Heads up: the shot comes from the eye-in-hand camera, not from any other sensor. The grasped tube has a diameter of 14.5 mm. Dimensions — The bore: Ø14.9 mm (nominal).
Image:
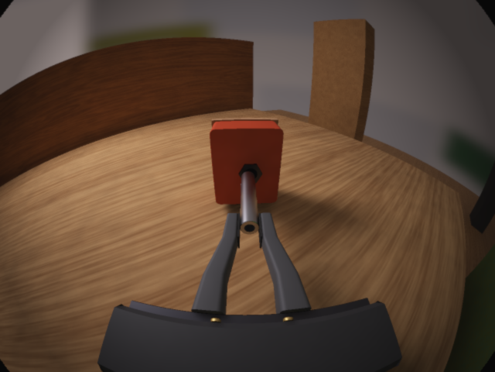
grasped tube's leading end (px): (248, 177)
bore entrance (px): (250, 174)
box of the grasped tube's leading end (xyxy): [241, 171, 254, 183]
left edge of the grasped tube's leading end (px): (241, 178)
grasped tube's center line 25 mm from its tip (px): (248, 190)
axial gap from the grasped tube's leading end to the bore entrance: 0.0064 m
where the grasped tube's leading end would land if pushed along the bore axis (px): (247, 174)
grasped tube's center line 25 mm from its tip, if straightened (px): (249, 190)

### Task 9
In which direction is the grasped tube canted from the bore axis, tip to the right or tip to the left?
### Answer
right

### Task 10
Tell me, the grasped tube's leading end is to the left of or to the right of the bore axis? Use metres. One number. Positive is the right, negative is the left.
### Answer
-0.0032
